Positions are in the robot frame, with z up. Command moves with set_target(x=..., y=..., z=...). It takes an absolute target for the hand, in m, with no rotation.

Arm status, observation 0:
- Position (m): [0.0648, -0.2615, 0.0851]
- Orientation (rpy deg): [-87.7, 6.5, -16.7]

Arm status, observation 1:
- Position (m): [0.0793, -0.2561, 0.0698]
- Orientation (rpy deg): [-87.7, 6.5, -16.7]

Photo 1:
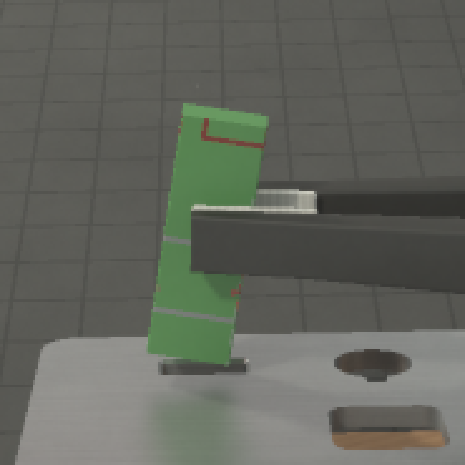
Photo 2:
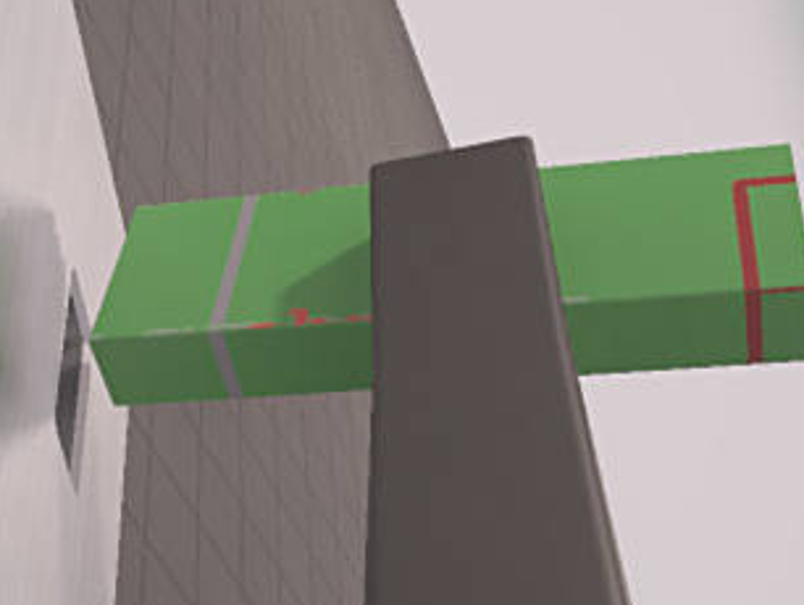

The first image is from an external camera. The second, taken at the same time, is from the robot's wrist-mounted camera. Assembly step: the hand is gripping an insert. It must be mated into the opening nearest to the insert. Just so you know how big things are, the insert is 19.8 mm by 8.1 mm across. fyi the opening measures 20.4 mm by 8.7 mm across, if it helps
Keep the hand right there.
set_target(x=0.0793, y=-0.2561, z=0.0698)

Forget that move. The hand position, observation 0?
[0.0648, -0.2615, 0.0851]

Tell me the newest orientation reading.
[-87.7, 6.5, -16.7]
